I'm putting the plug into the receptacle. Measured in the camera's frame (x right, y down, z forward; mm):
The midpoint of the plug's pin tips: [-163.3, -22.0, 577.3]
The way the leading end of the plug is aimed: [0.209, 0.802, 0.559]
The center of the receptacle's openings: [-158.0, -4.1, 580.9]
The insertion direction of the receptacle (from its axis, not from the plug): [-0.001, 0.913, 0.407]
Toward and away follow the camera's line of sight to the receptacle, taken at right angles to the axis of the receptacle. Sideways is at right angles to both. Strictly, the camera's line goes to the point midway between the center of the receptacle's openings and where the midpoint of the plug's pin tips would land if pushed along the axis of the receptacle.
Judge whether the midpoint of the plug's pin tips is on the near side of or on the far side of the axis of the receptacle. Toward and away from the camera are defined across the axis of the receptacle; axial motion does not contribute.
Far side
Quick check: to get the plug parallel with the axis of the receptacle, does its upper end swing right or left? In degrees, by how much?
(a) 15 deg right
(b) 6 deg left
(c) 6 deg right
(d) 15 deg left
a
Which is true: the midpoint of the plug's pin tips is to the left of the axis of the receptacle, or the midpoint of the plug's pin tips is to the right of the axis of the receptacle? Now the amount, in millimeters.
Left, 4.0 mm
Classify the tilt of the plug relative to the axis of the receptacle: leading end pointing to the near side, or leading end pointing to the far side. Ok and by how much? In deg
Far side, 7 deg
